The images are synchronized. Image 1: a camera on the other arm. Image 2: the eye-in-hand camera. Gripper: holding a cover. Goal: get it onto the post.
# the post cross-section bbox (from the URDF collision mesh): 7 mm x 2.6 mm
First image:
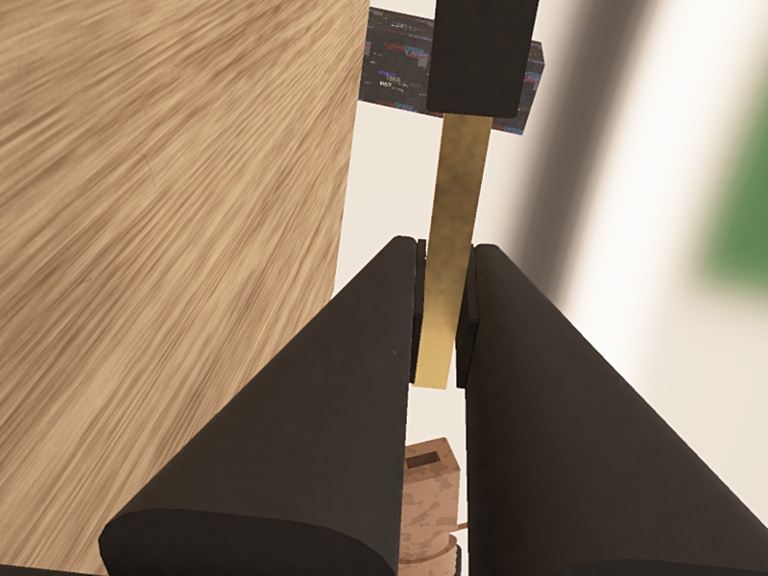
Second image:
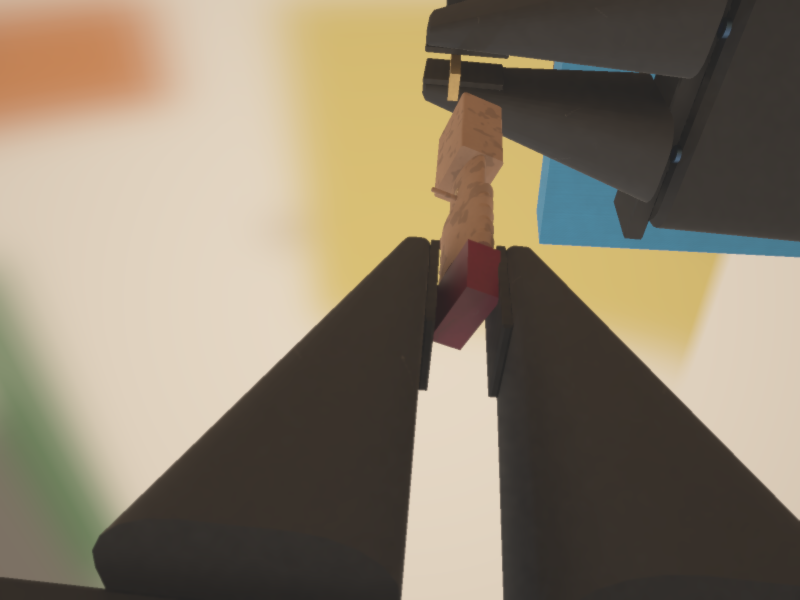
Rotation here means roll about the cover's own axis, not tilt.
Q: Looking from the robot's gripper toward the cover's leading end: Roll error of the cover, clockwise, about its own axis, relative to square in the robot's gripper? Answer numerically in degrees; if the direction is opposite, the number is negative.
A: 19

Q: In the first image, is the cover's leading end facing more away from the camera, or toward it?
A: Toward

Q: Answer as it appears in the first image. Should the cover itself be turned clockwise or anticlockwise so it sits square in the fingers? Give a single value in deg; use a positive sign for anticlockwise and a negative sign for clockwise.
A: -19

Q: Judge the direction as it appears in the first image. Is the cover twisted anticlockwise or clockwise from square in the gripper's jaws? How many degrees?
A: 19° anticlockwise
